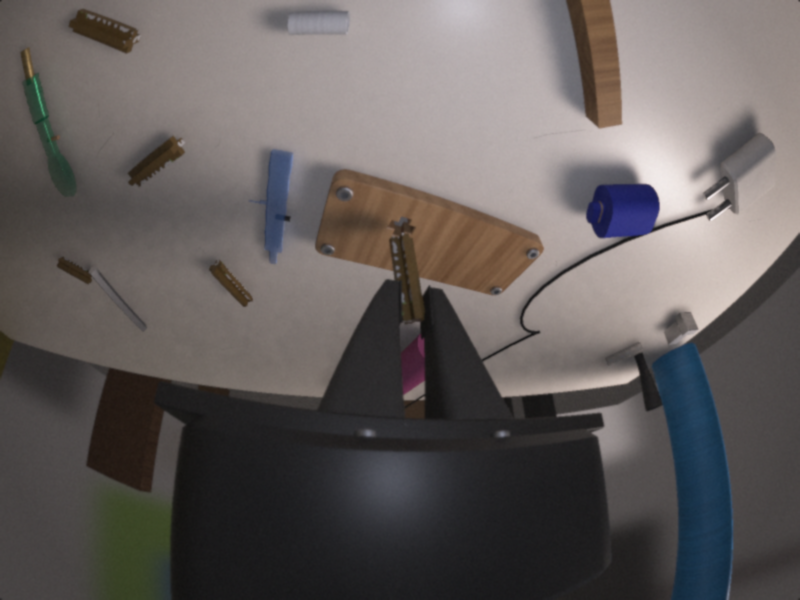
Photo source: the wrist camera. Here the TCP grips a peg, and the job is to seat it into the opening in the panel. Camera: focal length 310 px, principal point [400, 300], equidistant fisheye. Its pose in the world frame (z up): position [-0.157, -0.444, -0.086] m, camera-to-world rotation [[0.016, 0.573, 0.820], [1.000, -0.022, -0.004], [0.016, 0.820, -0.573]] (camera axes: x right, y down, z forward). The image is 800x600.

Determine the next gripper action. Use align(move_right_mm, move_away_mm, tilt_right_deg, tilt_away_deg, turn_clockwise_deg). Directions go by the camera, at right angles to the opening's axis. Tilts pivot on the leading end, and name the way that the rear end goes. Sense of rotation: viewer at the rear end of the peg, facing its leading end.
align(0.3, 0.5, -6, -20, 0)
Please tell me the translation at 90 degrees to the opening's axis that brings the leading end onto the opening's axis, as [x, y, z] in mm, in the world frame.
[0.5, 0.3, 0.0]
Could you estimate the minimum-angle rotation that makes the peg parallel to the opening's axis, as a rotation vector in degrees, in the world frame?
[7, -20, 0]
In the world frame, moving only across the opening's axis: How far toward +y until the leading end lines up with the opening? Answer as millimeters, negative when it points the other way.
0.3
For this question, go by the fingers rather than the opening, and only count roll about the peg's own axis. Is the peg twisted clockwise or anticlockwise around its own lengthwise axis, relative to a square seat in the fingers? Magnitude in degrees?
6° clockwise
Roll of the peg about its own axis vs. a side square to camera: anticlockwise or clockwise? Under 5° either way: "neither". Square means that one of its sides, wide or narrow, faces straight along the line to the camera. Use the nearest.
Clockwise
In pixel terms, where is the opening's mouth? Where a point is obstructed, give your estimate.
[401, 227]
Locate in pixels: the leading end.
[400, 238]
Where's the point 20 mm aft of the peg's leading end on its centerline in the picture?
[408, 290]
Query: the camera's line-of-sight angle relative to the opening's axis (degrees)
42
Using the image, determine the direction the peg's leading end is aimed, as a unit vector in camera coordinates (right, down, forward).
[-0.13, -0.96, 0.26]
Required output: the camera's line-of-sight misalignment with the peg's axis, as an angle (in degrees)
64
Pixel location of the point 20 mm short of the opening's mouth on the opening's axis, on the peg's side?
[402, 267]
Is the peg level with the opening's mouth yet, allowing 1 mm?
No
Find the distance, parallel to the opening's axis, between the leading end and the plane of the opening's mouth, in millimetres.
6.6 mm
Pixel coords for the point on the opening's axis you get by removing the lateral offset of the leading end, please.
[401, 239]
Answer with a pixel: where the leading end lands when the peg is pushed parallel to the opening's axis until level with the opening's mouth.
[400, 226]
